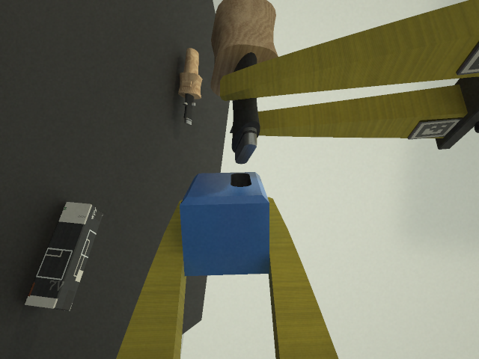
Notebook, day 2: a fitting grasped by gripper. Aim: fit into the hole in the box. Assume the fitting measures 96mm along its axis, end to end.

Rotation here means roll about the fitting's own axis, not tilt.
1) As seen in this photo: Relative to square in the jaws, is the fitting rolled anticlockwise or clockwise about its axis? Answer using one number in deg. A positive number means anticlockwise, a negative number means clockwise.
-23
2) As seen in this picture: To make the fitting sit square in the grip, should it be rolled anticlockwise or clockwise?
Anticlockwise
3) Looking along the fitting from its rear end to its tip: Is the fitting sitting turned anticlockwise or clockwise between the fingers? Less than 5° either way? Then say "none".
Anticlockwise
